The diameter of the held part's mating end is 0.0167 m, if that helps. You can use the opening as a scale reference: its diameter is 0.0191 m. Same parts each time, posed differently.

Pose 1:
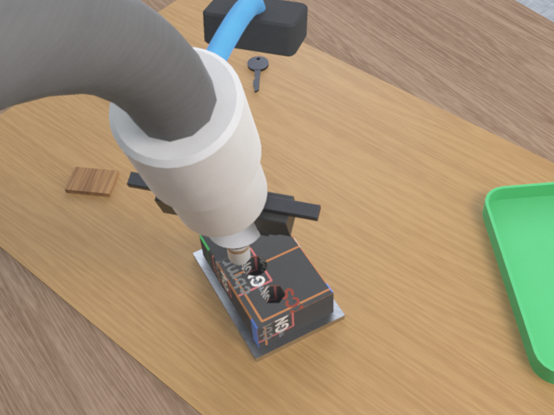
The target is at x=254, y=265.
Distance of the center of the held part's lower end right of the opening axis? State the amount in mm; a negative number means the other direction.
-10.4
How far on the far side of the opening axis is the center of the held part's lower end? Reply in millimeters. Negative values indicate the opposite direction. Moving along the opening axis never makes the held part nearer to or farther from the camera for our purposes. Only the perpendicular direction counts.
6.6
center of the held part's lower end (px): x=239, y=258

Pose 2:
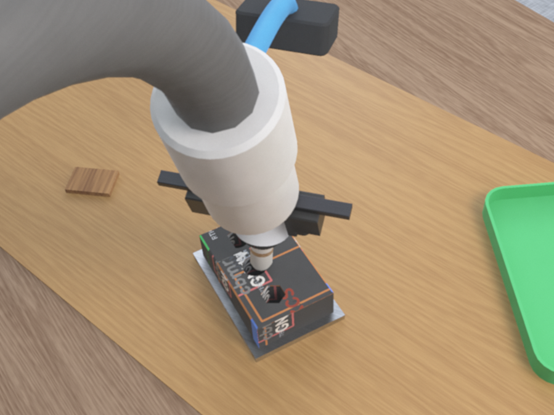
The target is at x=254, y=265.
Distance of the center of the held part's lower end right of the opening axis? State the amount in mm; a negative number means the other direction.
4.9
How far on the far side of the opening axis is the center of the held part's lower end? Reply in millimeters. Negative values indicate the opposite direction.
-1.5
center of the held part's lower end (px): x=261, y=264

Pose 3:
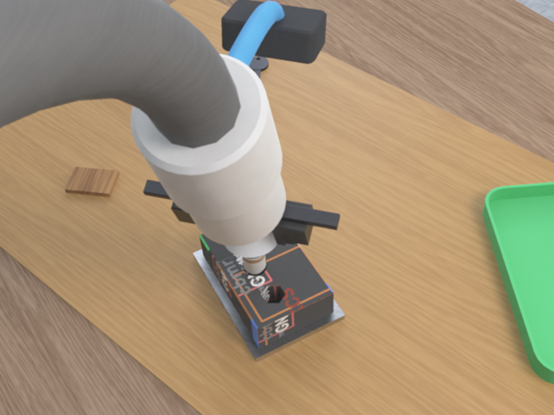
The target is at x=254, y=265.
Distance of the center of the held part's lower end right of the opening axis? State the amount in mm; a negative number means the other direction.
0.2
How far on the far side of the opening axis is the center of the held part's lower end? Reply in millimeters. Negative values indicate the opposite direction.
-3.4
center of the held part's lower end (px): x=255, y=267

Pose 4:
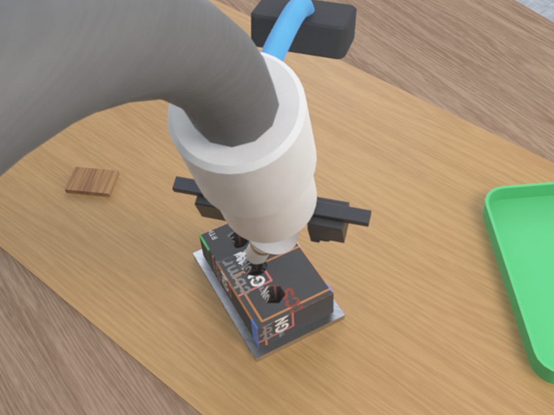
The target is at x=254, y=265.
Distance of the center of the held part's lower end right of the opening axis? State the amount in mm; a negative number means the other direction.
0.7
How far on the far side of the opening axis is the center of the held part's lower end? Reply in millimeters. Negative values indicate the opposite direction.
2.4
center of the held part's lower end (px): x=254, y=256

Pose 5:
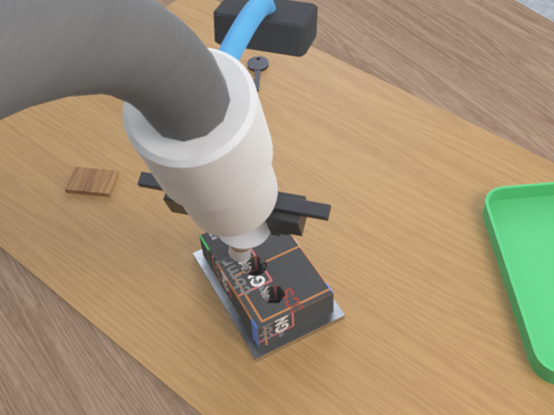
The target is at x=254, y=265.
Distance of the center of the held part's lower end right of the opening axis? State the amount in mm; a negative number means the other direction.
-10.6
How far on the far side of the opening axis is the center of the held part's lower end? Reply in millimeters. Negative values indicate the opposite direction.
10.9
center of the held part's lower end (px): x=239, y=255
